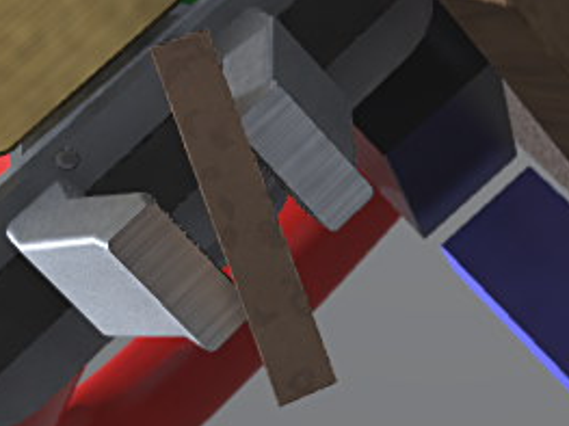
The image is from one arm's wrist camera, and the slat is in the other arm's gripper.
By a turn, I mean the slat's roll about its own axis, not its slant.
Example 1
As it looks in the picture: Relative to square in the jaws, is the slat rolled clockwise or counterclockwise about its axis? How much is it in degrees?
clockwise, 23 degrees
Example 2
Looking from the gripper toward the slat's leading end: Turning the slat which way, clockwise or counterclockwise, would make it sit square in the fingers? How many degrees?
clockwise, 23 degrees
